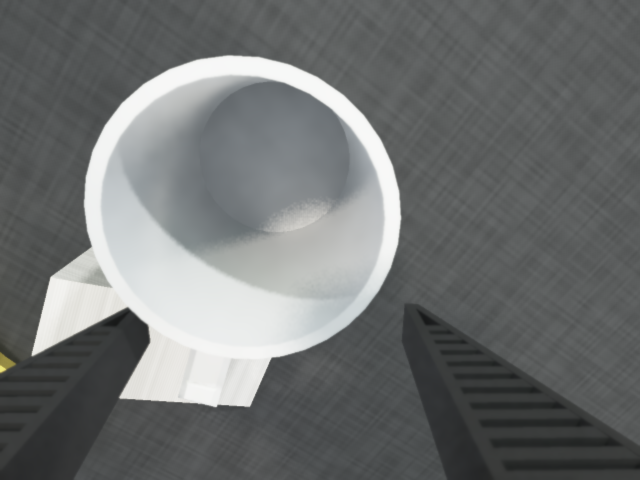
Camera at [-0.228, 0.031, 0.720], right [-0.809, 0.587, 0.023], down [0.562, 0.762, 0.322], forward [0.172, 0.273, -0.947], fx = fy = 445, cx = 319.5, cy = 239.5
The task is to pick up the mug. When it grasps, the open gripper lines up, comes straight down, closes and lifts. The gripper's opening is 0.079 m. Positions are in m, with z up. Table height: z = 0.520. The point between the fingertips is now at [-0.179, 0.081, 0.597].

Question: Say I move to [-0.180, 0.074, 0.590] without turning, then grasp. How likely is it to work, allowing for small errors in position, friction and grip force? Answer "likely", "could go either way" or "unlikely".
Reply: likely

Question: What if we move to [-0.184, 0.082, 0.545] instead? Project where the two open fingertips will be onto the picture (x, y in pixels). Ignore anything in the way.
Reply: [202, 256] and [390, 256]

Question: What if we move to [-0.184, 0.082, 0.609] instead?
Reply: [150, 340] and [429, 339]

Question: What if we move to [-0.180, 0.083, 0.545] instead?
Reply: [196, 265] and [383, 265]
